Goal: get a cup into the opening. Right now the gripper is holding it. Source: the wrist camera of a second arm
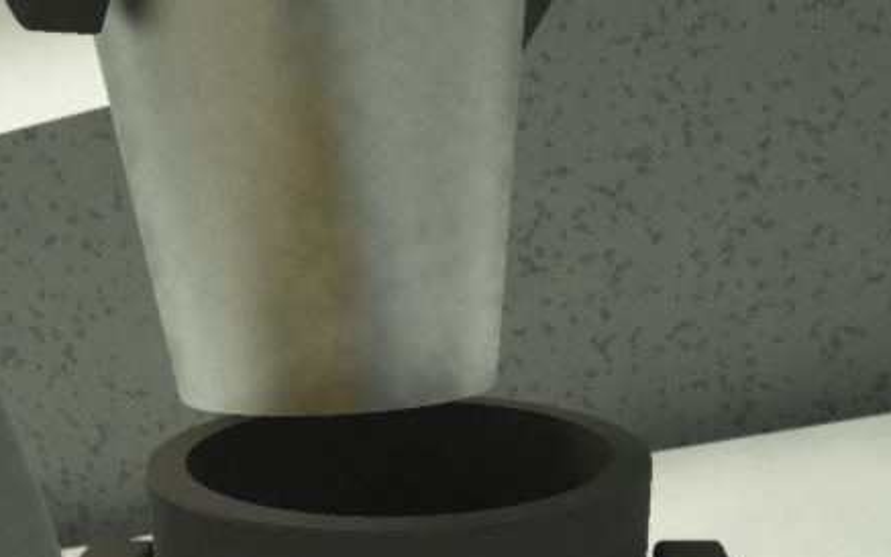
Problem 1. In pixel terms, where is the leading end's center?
(340, 387)

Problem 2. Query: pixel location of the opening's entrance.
(401, 449)

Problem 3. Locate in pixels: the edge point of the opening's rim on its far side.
(395, 401)

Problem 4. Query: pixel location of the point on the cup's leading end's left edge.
(182, 395)

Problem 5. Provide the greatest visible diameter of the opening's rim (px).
427

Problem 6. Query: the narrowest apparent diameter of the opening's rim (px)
115

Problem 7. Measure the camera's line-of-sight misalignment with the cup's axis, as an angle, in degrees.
81

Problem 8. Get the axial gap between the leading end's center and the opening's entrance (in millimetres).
4.6

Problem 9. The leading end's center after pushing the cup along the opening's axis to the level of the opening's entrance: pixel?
(342, 423)

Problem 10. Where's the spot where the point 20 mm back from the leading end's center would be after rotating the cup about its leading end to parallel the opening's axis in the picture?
(331, 219)

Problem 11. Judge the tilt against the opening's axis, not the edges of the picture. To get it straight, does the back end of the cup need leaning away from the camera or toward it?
Toward the camera

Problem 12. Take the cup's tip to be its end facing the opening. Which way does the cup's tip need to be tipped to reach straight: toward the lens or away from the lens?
Away from the lens, by 4°.

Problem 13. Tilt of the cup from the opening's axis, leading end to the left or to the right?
right

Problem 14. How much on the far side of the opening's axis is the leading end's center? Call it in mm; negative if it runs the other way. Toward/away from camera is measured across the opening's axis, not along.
13.3

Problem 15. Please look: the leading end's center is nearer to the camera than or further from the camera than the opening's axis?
further

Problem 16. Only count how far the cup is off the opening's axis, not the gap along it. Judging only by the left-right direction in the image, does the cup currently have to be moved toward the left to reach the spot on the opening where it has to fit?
No

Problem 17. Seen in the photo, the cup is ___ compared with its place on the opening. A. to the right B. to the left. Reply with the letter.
B

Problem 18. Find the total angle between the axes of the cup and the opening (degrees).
4
